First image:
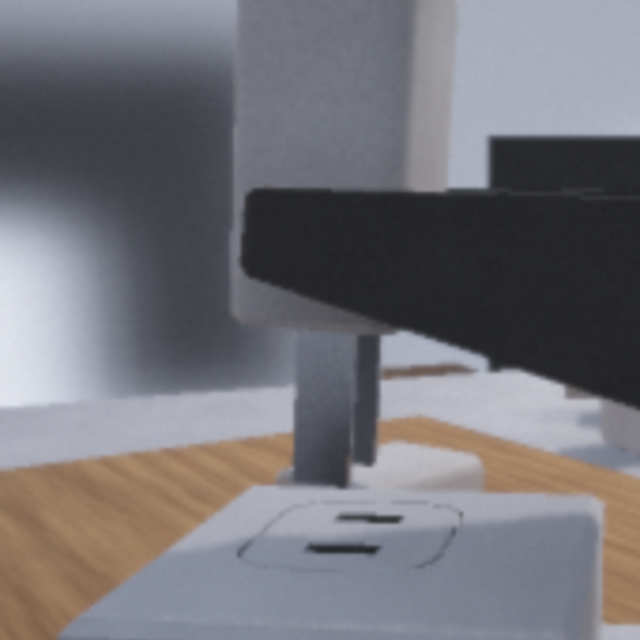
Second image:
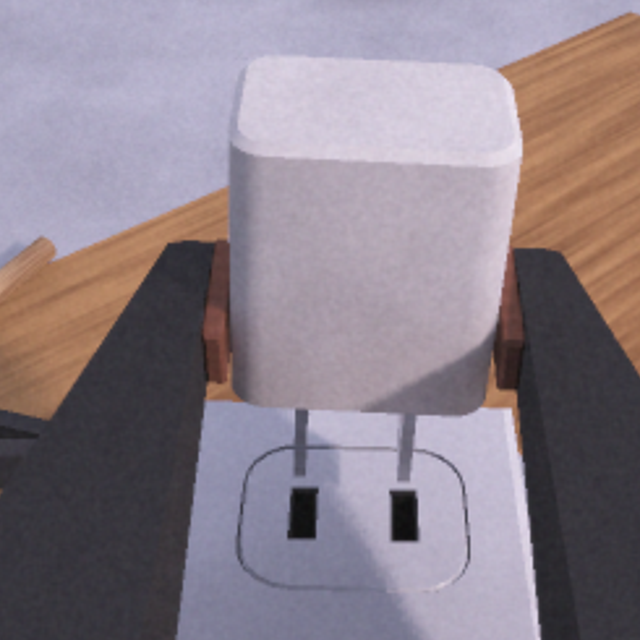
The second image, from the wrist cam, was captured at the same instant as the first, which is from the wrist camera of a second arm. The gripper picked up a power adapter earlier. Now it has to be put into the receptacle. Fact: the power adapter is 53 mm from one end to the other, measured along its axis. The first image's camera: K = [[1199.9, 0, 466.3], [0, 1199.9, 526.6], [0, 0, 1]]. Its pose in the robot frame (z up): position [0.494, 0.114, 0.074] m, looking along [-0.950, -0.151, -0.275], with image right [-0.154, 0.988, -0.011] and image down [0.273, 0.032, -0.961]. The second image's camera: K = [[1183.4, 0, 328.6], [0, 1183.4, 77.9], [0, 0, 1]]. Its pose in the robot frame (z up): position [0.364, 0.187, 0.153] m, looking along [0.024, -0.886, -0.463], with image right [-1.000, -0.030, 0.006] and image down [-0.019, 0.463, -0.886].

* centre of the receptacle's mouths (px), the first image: x=356, y=532
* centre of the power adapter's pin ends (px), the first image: x=336, y=474
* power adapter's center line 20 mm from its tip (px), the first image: x=343, y=298
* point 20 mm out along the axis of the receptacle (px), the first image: x=349, y=361
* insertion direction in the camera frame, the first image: [0.01, 0.96, 0.28]
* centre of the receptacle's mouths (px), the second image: x=353, y=514
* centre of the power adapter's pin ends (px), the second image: x=351, y=460
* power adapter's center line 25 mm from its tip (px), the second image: x=361, y=311
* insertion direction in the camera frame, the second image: [-0.01, 0.89, 0.46]
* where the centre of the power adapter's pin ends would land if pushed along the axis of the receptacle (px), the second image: x=350, y=501
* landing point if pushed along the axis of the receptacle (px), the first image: x=338, y=533

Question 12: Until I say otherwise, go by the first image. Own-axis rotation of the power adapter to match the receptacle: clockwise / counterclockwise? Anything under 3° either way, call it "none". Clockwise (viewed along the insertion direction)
none

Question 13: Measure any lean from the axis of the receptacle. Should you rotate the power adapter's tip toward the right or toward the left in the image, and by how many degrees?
Toward the right, 5°

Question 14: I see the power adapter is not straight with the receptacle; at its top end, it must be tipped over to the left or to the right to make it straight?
It must be tipped to the left.

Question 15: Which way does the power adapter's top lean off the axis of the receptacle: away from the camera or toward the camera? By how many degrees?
away, 1°
